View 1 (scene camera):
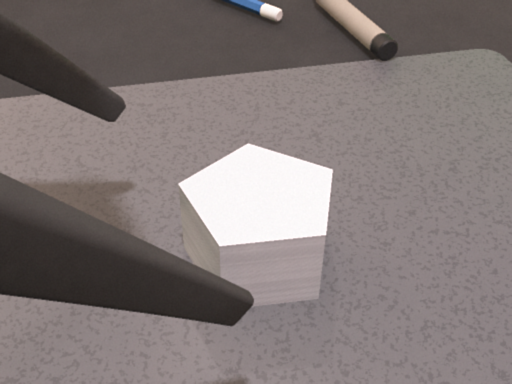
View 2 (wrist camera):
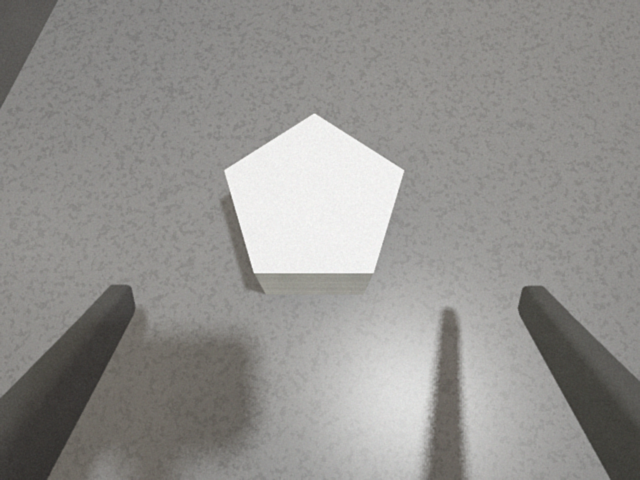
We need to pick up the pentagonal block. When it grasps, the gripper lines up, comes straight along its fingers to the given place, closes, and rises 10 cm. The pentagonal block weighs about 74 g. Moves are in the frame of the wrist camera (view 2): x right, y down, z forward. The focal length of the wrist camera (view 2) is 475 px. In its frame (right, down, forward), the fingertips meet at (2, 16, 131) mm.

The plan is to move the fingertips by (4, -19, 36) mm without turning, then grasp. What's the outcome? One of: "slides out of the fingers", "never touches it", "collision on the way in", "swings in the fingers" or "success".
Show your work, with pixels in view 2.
Open fingertips: (184, 231) and (486, 232)
Their height above the table: 22 mm
Way in: clear.
The fingers overlap it by 21 mm from their tips.
Width at the pads: 49 mm
Once gripped, the pads press on it about 20° from head-on.
Weight: about 74 g
Center of mass: (314, 215)
The pads can hold that.
Answer: success
